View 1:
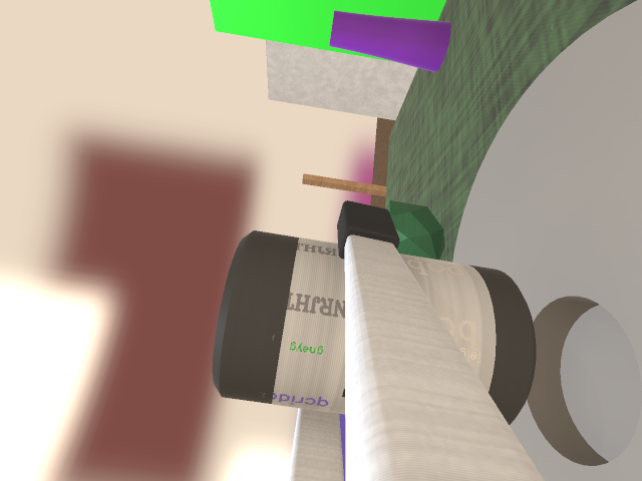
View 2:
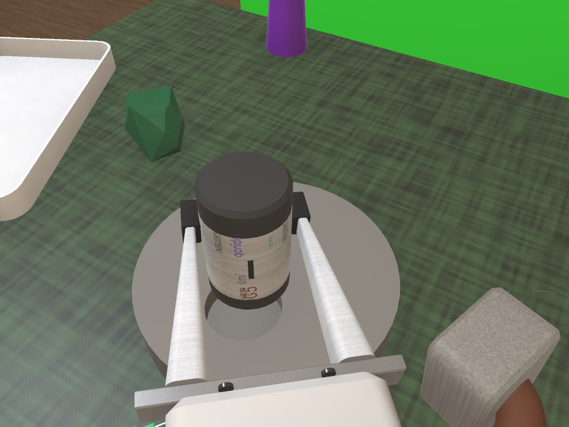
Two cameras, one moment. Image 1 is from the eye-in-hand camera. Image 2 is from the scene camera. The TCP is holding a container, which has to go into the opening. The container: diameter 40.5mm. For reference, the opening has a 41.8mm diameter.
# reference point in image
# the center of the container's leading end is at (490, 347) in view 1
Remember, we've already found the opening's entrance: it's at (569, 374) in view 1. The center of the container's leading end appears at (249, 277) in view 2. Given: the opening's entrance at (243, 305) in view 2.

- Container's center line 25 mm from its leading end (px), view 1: (396, 333)
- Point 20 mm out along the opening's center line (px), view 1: (496, 364)
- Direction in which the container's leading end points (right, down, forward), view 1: [0.99, 0.16, 0.05]
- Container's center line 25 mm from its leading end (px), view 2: (247, 245)
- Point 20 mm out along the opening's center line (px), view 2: (241, 283)
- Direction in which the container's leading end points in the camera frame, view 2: [-0.02, 0.69, 0.72]
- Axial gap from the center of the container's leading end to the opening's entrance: 2.3 cm
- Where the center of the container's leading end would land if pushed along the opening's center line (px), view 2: (251, 302)
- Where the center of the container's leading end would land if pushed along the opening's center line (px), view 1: (575, 359)
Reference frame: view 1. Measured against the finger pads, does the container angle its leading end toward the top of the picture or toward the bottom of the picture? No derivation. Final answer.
Up
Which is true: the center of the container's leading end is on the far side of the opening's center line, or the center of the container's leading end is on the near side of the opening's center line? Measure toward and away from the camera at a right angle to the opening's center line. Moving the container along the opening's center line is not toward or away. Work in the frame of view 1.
Near side
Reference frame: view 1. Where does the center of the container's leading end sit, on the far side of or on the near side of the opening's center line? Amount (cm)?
0.2 cm to the near side
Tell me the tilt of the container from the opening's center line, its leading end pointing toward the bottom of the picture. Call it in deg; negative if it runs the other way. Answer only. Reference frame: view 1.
+1
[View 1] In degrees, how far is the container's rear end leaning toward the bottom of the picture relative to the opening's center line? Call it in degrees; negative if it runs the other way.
-1
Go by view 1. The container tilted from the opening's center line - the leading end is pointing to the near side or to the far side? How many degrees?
1° to the far side
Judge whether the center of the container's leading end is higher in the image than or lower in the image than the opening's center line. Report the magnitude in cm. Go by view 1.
0.4 cm higher
